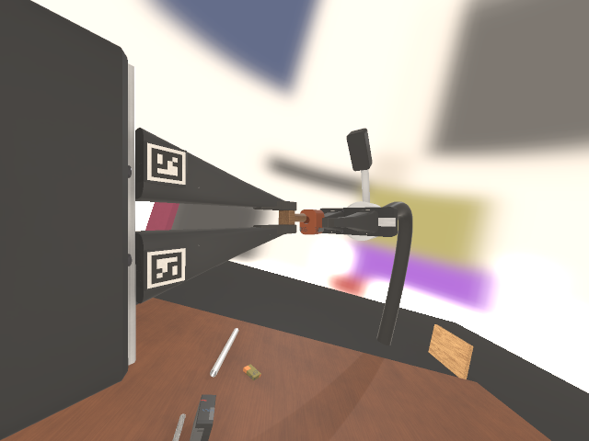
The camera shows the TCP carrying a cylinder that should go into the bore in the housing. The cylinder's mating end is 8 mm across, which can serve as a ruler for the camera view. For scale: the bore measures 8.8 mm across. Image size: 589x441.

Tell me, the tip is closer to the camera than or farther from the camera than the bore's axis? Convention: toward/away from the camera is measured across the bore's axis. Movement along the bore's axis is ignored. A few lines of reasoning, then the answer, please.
Tip at (303, 217), bore at (306, 220)
Gap along the axis ≈ 15.1 mm
Pushed straight in, it lands at (311, 217)
Its miss has a component of 4.9 px closer to the camera
Scale that way ≈ 0.8 px/mm
Offset = 4.9 / 0.8 = 6.1 mm
Final answer: Closer
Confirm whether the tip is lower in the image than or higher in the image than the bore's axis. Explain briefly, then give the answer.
Tip at (303, 217), bore at (306, 220)
Gap along the axis ≈ 15.1 mm
Pushed straight in, it lands at (311, 217)
Its miss has a component of 2.2 px up in the image
Scale that way ≈ 0.94 px/mm
Offset = 2.2 / 0.94 = 2.3 mm
Final answer: Higher
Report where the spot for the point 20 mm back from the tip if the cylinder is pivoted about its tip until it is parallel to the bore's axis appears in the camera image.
(291, 217)
